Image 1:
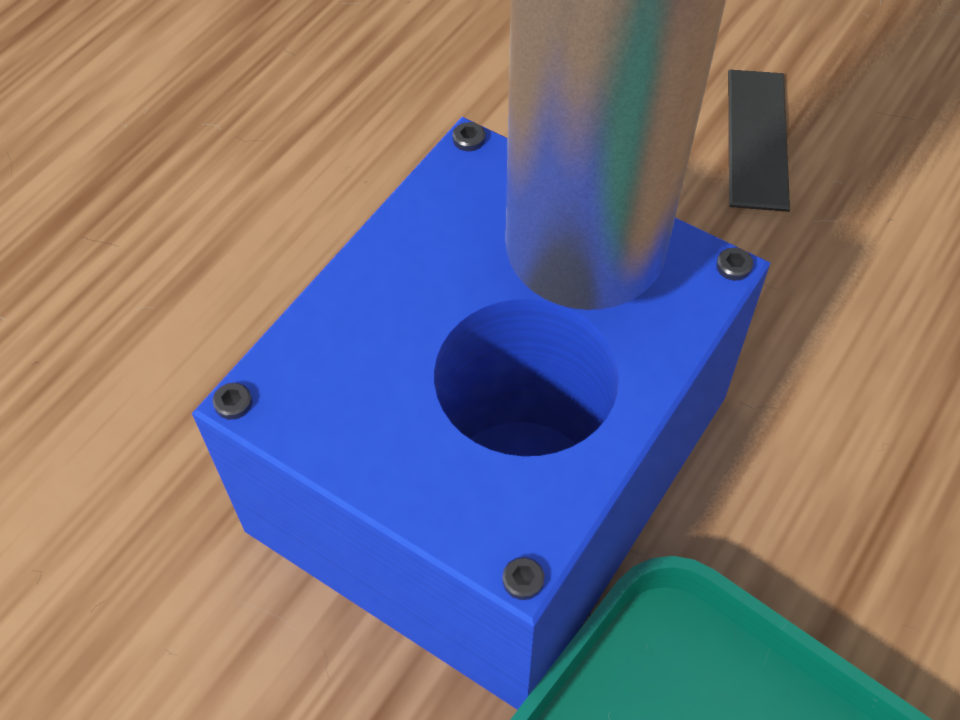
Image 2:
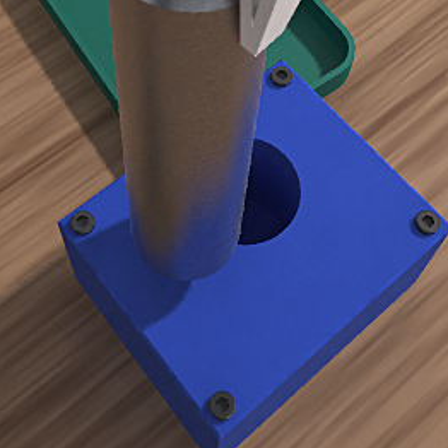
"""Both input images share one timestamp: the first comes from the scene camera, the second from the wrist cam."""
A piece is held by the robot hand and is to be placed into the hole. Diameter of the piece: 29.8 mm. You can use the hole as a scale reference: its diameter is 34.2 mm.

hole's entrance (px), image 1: [526, 374]
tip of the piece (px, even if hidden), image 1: [585, 247]
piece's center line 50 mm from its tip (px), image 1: [610, 50]
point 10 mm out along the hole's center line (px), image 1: [527, 344]
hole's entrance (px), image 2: [243, 188]
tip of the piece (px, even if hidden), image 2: [185, 229]
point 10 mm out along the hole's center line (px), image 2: [245, 174]
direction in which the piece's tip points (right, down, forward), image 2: [-0.01, 0.61, 0.79]
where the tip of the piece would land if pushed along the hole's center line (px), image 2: [185, 243]
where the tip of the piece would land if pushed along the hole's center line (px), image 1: [581, 282]
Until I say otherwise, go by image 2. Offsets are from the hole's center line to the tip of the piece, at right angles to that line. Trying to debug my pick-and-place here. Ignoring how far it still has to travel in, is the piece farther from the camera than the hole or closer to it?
Closer
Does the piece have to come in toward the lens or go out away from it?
out
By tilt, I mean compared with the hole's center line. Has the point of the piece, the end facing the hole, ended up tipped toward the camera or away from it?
Toward the camera
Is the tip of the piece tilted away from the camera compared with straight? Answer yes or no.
no
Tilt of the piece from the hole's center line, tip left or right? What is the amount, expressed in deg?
0 degrees
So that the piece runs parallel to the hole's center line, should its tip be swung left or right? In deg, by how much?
0 degrees
